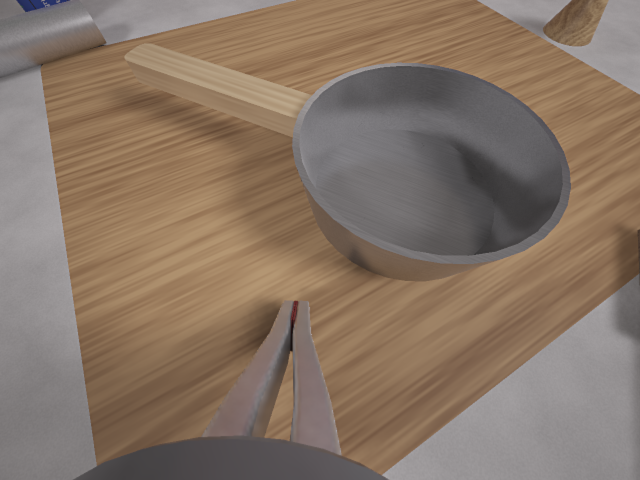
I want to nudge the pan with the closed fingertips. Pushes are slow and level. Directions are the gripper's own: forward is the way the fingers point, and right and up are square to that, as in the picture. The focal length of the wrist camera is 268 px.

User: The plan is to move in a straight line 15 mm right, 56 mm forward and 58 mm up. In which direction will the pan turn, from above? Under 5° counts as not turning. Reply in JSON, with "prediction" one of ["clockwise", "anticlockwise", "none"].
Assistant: {"prediction": "clockwise"}

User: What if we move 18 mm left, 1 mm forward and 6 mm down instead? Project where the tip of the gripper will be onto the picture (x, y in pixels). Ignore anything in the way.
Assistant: (258, 324)
